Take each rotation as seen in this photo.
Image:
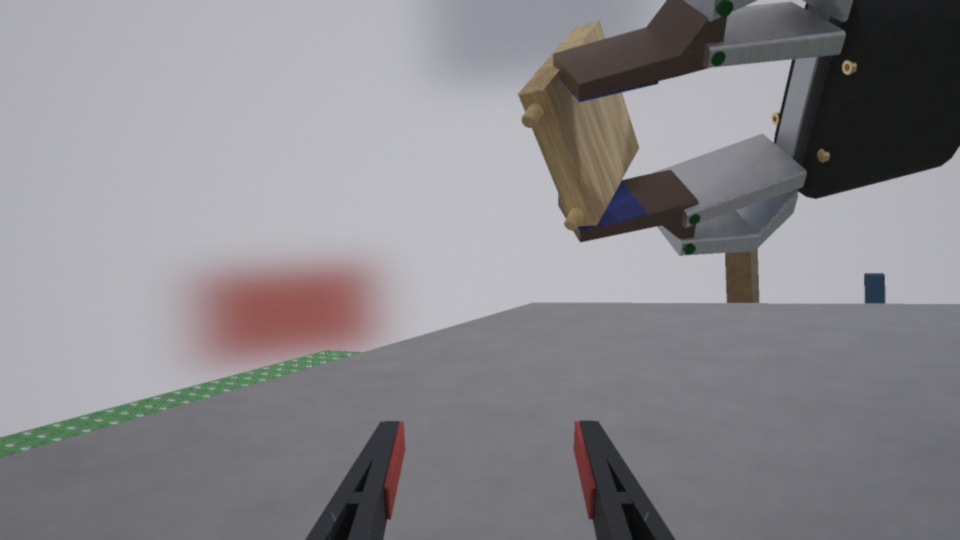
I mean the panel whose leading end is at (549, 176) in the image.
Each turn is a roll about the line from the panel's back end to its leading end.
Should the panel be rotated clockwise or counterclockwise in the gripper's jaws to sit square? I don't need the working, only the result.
clockwise
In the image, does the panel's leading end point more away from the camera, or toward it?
toward
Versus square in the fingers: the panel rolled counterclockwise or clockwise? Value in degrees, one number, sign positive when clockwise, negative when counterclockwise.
-19
